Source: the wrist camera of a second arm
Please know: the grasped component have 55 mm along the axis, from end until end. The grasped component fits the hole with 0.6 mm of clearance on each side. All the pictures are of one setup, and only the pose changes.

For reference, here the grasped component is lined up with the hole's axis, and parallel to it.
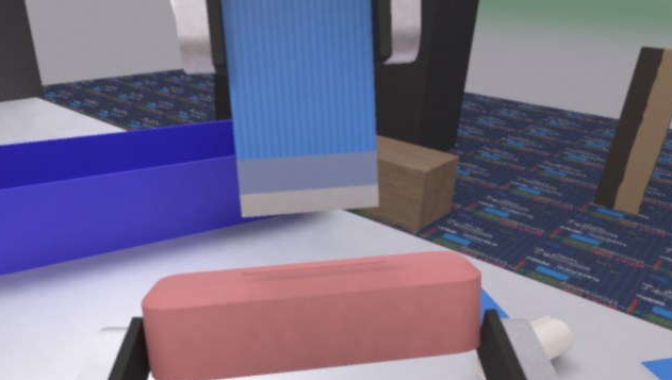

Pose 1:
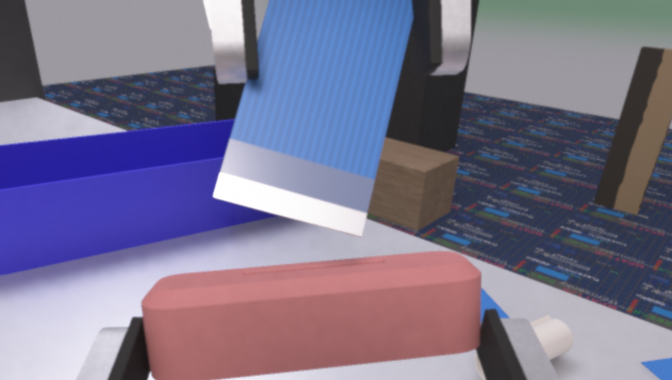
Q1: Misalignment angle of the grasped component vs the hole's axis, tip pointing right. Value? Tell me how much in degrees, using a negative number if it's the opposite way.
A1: -18
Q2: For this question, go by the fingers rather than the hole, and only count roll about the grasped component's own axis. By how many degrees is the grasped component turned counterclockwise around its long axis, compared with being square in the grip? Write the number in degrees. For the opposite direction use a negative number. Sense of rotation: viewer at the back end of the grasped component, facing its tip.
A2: +3
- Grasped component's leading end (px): [288, 217]
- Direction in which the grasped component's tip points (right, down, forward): [-0.24, 0.96, -0.15]

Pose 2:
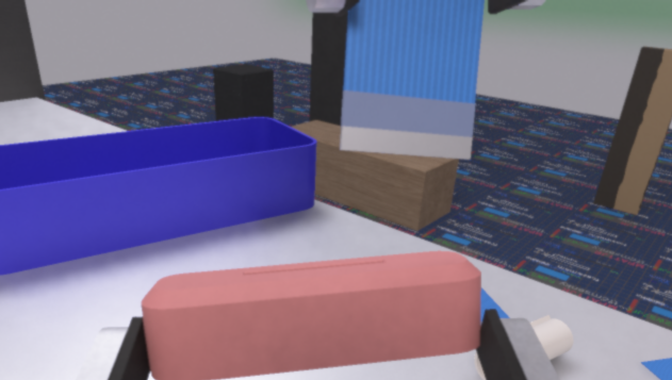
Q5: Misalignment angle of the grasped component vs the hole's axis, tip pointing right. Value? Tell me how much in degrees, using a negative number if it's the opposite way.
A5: -6
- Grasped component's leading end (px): [406, 154]
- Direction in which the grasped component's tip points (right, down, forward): [-0.06, 0.99, 0.13]

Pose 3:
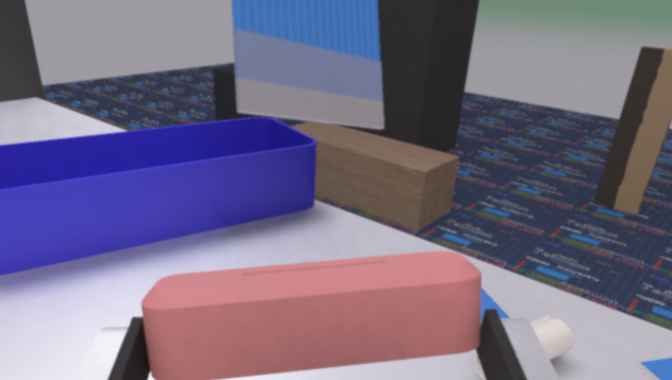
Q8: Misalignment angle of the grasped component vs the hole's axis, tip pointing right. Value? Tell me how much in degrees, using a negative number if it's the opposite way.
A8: -1
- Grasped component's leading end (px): [318, 121]
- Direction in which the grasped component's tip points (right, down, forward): [0.05, 1.00, 0.04]

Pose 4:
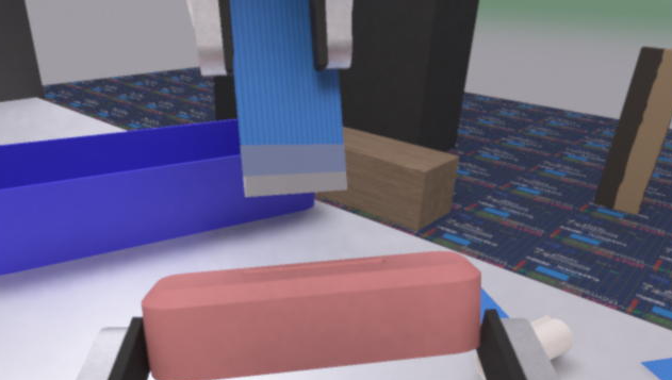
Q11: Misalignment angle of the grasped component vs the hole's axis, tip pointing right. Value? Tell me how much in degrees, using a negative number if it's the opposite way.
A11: +1
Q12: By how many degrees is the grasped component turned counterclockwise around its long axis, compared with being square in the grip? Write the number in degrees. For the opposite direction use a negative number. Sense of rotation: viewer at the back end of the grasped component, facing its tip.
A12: +29
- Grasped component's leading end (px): [299, 193]
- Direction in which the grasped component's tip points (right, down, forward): [0.08, 0.99, 0.11]

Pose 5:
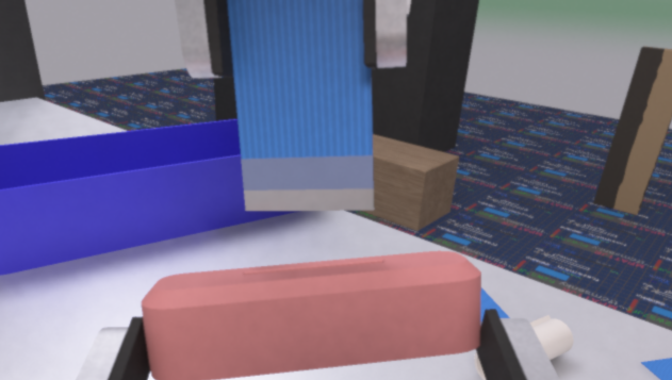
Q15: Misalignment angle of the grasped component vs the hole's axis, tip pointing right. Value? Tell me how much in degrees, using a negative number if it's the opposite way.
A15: -1
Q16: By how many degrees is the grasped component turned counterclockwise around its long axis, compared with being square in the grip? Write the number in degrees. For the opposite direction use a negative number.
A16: -4
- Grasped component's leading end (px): [308, 210]
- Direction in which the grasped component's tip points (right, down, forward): [0.05, 0.96, 0.28]

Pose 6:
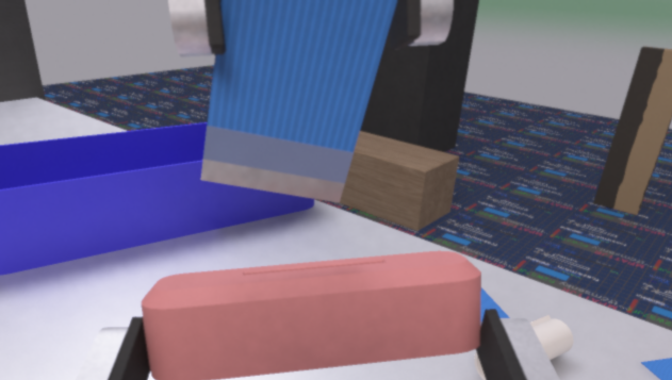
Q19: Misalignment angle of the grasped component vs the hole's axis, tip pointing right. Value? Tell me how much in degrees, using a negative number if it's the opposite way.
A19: -15
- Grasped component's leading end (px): [271, 190]
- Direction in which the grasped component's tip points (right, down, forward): [-0.23, 0.80, 0.55]

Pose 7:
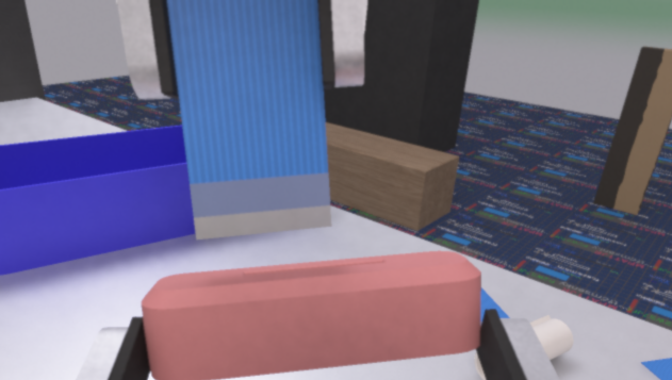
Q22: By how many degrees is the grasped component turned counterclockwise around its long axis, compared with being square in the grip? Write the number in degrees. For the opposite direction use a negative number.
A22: +11
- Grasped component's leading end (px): [265, 232]
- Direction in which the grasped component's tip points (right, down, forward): [0.06, 0.97, 0.24]
